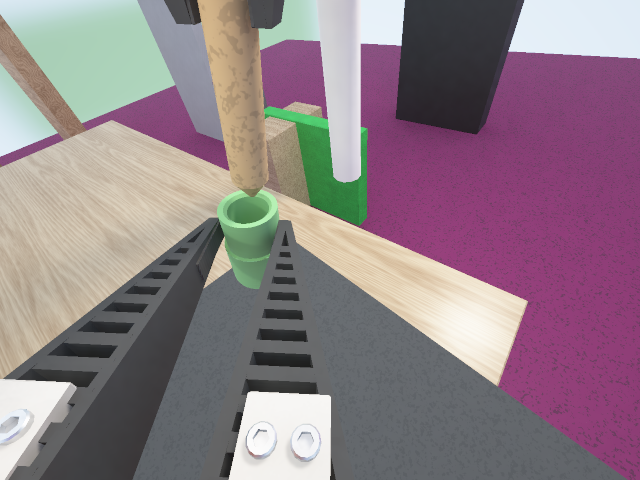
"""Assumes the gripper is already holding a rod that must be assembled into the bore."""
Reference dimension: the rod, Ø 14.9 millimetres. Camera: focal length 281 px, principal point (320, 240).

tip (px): (252, 194)
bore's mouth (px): (247, 207)
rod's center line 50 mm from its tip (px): (235, 63)
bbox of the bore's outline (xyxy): [226, 194, 268, 221]
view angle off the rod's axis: 50.7°
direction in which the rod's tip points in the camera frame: [-0.08, 0.66, 0.75]
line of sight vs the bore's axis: 50.7°
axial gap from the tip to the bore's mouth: 1 mm
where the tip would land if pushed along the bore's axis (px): (252, 197)
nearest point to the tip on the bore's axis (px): (247, 204)
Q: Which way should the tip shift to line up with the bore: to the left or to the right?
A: left
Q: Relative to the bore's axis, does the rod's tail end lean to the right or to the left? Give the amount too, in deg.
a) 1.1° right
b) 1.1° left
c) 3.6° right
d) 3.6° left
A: c
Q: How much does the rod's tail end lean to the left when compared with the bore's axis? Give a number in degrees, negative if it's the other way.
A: -3.6
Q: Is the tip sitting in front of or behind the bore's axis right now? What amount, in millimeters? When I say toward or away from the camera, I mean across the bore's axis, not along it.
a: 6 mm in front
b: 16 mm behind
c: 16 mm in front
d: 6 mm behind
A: d
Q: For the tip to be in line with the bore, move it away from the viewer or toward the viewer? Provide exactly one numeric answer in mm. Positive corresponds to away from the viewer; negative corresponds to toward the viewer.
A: -6
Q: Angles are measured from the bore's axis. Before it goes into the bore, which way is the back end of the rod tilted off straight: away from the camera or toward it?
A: The back end is tilted 2.3° toward the camera.
